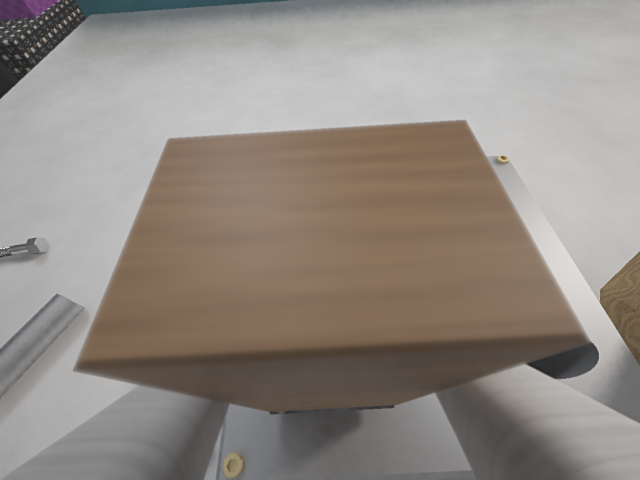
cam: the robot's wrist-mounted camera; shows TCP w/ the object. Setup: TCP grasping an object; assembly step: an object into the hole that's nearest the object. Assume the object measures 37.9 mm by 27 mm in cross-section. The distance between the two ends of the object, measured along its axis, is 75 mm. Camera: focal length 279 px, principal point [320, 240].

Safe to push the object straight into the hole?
Yes. It's lined up and straight, so guide it straight in.
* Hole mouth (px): [329, 362]
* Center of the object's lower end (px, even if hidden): [329, 359]
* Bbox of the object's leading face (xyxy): [270, 316, 394, 409]
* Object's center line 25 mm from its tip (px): [328, 339]
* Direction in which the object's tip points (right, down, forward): [0.04, 0.55, 0.83]
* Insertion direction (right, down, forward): [0.04, 0.56, 0.83]
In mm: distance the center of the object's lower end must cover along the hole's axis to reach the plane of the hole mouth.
Can't tell exactly from nearly end-on: probably 4 to 15 mm. A look from the side would settle it.
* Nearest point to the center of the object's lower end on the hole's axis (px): [328, 358]
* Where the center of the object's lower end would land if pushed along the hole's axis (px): [329, 363]
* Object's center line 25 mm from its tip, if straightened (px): [328, 339]
